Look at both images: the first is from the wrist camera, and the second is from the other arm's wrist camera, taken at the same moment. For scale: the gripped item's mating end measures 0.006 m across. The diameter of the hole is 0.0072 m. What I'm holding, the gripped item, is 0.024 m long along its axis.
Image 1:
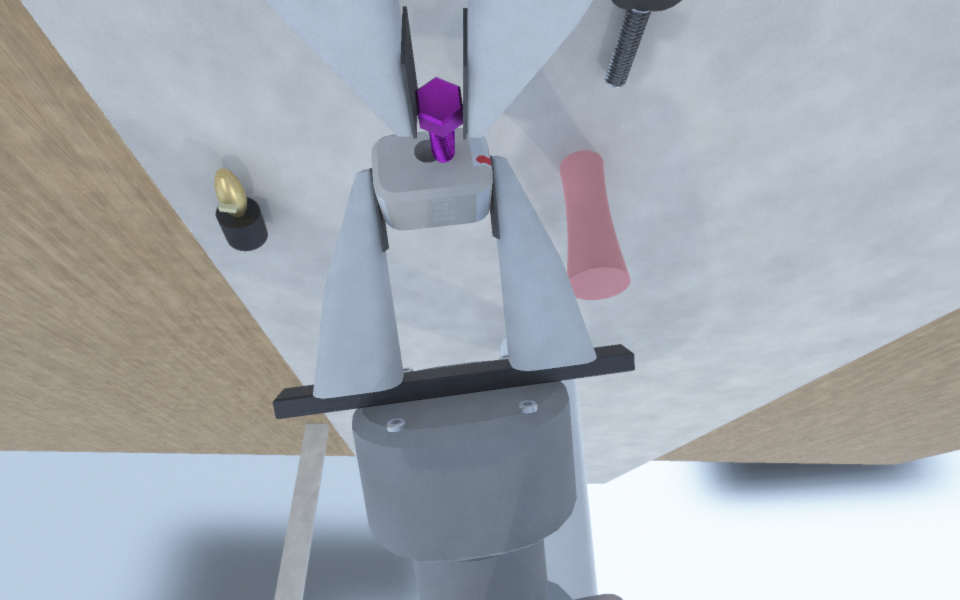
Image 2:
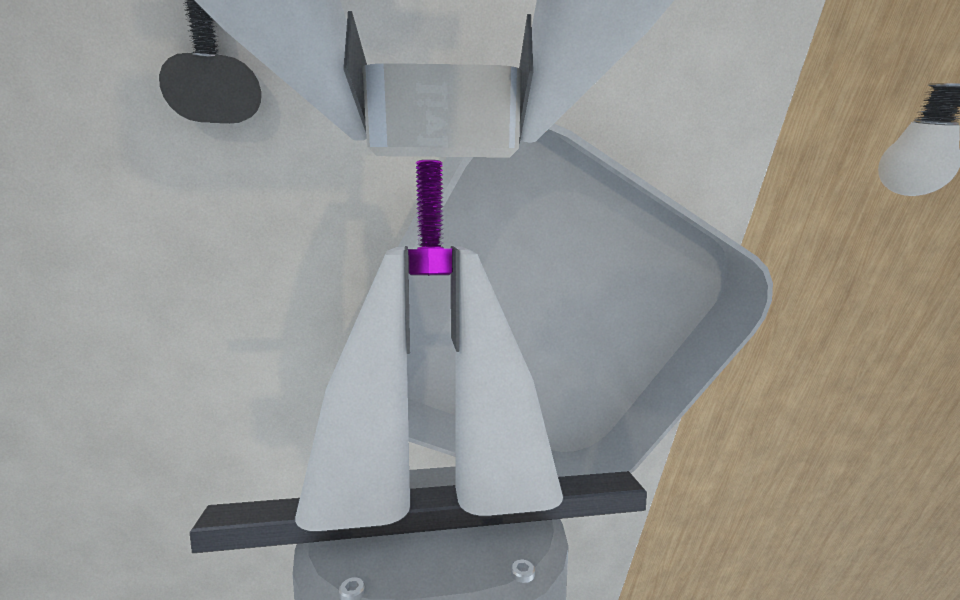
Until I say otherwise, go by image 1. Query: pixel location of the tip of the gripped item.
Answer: (443, 152)

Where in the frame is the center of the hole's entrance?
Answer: (427, 150)

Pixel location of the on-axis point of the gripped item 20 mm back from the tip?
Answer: (439, 110)

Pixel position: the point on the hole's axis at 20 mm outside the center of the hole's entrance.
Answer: (420, 91)

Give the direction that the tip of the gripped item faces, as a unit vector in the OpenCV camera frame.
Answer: [-0.04, 0.13, 0.99]

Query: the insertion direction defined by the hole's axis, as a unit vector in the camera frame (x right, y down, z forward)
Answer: [-0.02, 0.35, 0.94]

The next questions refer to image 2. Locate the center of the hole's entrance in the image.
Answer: (447, 156)

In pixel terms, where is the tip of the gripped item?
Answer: (429, 162)

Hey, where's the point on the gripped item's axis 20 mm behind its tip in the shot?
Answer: (430, 256)

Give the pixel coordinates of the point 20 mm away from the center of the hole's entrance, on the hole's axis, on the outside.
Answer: (448, 247)

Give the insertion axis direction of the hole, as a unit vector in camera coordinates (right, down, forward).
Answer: [0.01, -0.95, -0.30]

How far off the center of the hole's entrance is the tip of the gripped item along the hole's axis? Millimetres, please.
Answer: 1 mm

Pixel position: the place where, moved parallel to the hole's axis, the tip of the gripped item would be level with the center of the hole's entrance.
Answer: (429, 156)

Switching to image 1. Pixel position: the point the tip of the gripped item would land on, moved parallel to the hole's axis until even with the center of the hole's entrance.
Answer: (443, 155)

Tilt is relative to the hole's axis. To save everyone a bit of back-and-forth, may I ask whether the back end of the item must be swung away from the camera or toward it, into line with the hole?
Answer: Away

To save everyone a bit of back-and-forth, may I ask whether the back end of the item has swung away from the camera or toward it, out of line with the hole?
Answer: Toward

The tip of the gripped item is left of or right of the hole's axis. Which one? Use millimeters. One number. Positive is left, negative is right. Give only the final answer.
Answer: -4

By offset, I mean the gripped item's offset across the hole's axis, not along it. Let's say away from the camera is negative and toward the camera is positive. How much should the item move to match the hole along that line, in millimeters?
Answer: -2 mm

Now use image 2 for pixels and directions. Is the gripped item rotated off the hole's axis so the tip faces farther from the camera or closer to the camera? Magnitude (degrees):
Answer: farther, 13°
